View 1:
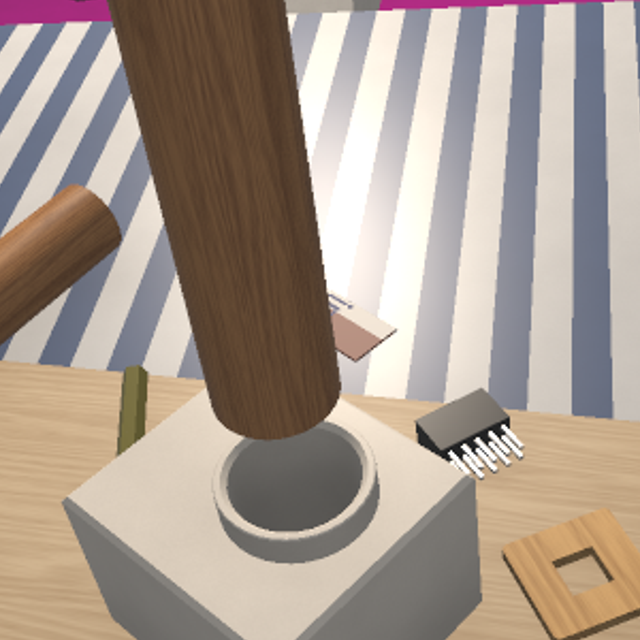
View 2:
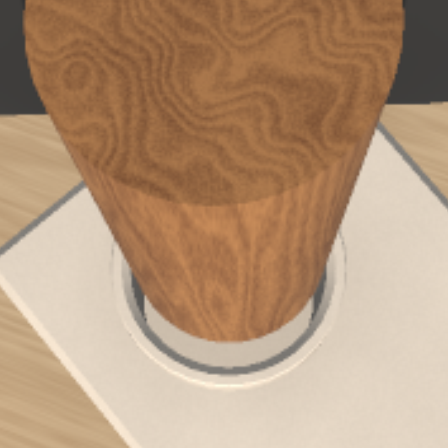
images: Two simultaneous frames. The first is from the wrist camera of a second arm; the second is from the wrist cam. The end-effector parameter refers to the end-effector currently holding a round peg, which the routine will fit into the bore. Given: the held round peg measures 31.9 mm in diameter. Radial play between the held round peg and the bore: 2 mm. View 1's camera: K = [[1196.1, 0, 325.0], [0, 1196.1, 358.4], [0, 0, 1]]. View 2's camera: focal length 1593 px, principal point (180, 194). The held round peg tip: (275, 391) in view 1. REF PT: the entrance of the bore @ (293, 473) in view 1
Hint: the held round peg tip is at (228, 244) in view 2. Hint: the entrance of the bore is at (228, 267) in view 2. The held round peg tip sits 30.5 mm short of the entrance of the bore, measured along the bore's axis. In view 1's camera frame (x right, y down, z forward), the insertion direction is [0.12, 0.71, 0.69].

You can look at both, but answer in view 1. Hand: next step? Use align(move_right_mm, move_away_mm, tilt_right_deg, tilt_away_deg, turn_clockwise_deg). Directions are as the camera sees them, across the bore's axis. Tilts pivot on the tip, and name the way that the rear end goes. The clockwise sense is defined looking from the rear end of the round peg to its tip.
align(0.0, -0.4, -1, 0, 0)
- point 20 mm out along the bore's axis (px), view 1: (282, 421)
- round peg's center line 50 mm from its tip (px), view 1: (242, 228)
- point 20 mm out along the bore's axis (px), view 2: (228, 251)
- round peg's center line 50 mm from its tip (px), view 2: (224, 188)
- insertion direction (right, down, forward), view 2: [0.03, 0.18, 0.98]
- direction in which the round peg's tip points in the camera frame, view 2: [0.04, 0.18, 0.98]
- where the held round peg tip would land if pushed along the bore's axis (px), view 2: (228, 269)
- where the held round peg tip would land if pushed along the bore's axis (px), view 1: (293, 472)
